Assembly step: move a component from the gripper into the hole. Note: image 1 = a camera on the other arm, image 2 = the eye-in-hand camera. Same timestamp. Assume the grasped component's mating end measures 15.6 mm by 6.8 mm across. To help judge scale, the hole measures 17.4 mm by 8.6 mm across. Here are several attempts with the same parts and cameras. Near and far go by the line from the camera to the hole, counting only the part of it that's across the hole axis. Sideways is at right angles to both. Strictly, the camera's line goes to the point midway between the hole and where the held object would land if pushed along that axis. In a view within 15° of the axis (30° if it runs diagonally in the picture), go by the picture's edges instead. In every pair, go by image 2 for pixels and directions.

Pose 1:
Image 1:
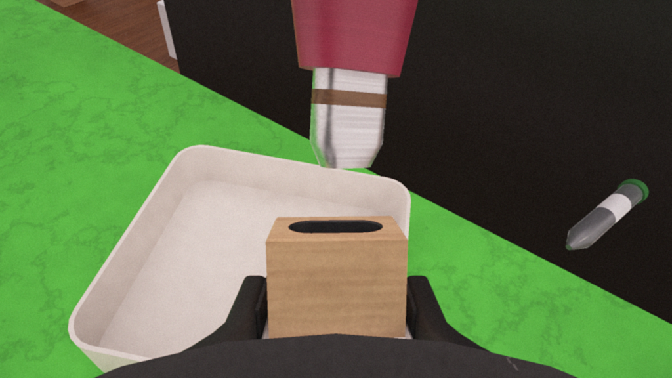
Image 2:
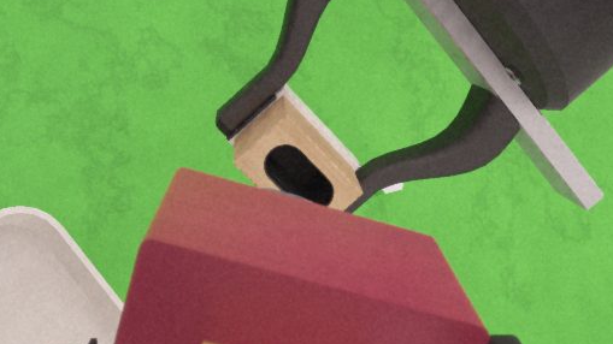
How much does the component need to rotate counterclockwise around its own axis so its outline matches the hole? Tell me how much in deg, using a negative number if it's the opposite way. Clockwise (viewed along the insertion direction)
-31
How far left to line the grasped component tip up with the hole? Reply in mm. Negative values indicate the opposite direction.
-4.4
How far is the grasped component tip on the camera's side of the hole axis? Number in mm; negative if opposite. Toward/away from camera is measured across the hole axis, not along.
-0.5
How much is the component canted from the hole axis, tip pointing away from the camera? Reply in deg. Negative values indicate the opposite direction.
3

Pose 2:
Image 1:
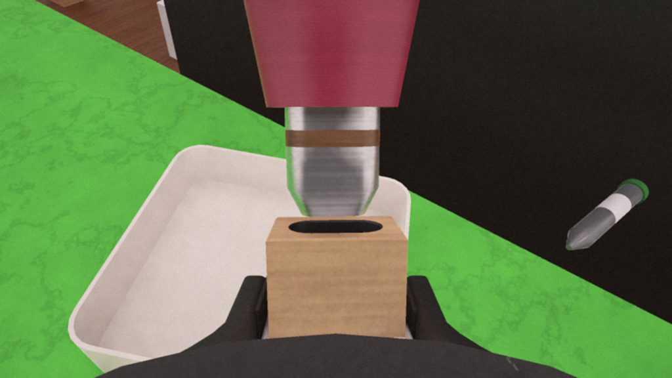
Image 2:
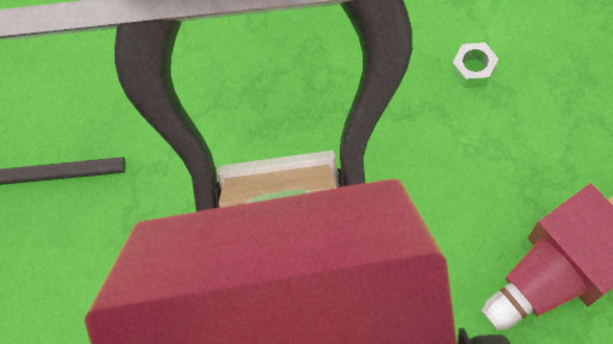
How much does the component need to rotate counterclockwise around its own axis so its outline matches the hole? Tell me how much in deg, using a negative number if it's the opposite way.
-2
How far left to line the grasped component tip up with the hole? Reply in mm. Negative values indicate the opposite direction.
-0.2
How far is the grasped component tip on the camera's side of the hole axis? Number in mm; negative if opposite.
7.6
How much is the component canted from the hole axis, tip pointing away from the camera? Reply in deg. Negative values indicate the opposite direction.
0

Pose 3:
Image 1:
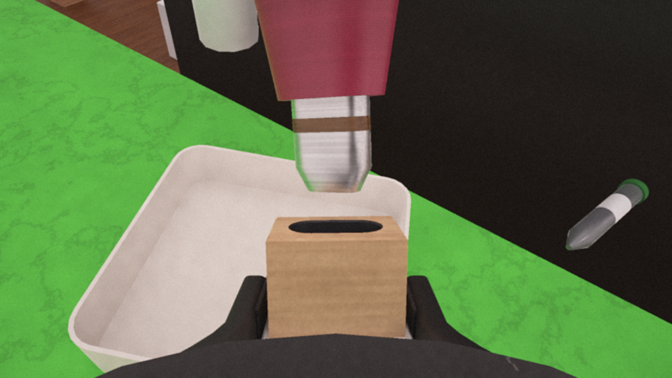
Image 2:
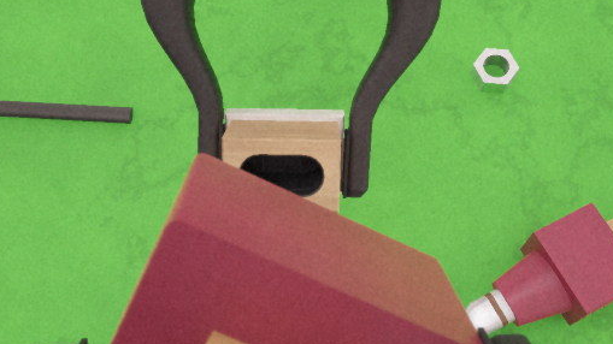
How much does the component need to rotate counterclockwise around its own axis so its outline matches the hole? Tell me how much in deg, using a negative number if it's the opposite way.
25
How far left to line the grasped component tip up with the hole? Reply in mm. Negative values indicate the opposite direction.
0.7
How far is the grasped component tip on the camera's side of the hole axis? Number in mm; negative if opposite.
-3.8
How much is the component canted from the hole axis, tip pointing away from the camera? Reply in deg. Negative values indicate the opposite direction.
1

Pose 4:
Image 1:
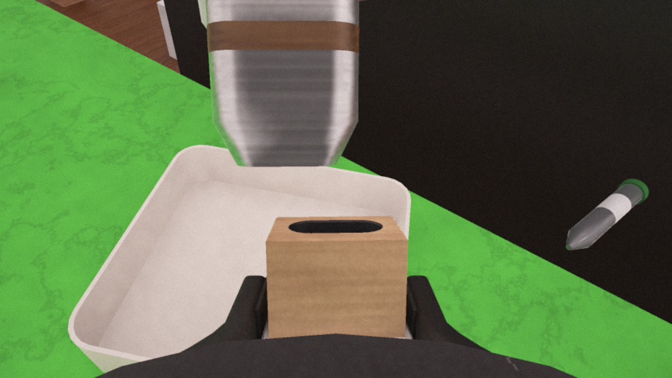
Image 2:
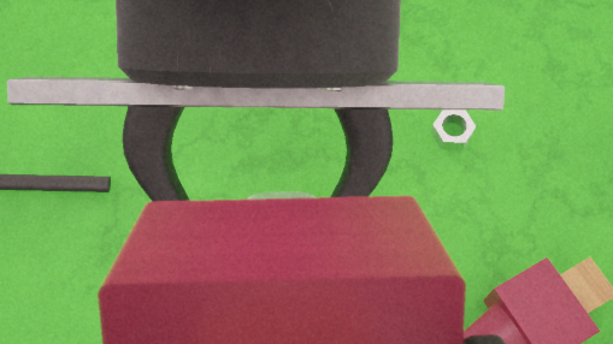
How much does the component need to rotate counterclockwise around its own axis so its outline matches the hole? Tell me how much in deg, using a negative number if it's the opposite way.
0
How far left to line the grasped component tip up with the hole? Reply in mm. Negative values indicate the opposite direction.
4.7
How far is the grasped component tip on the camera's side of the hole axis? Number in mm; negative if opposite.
31.1
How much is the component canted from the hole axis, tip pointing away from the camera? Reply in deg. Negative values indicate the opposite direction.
0

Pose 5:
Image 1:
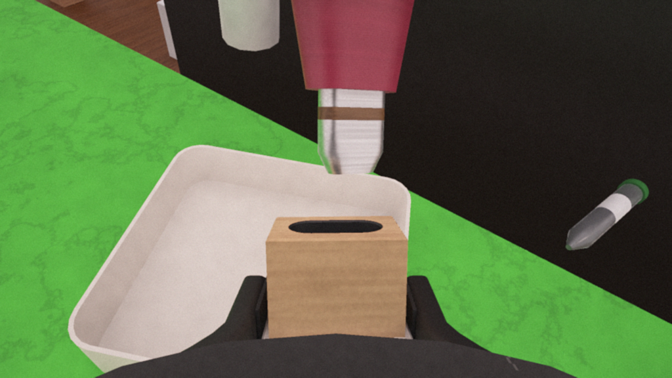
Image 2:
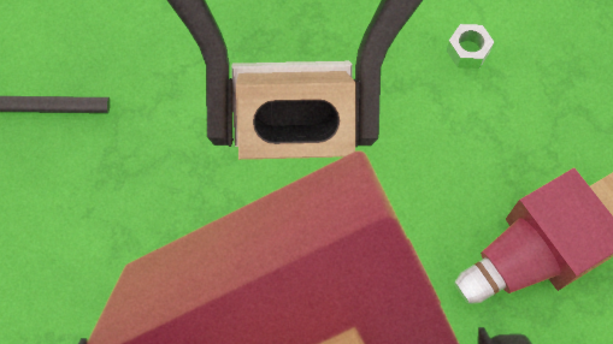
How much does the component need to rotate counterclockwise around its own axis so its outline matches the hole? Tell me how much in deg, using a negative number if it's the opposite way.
-26
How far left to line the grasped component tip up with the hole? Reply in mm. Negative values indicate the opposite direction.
-3.6
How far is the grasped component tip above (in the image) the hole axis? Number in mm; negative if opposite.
-15.1
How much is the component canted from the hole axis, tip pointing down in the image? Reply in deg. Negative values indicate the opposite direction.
-1

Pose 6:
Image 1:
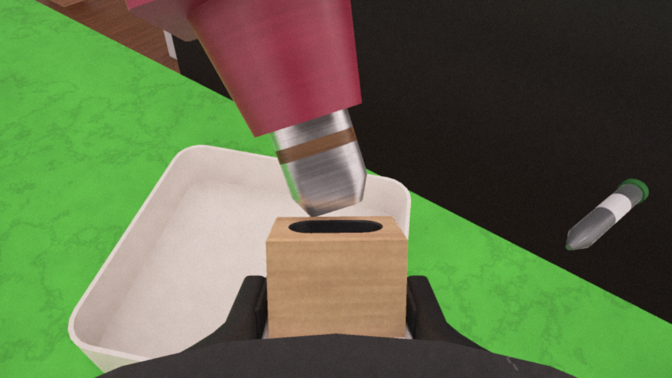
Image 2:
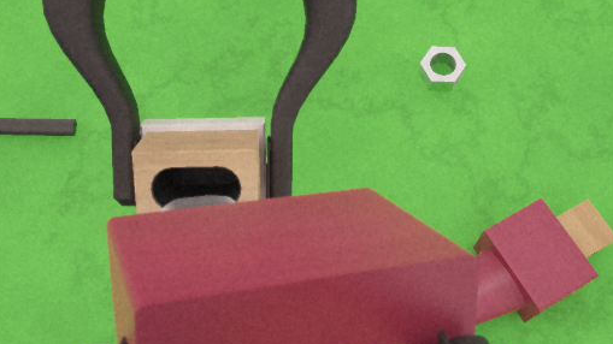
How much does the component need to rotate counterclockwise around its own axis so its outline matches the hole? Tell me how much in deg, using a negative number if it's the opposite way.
0
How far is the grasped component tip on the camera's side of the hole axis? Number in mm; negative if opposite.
-3.0
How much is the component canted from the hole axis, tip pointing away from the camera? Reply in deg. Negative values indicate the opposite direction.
6
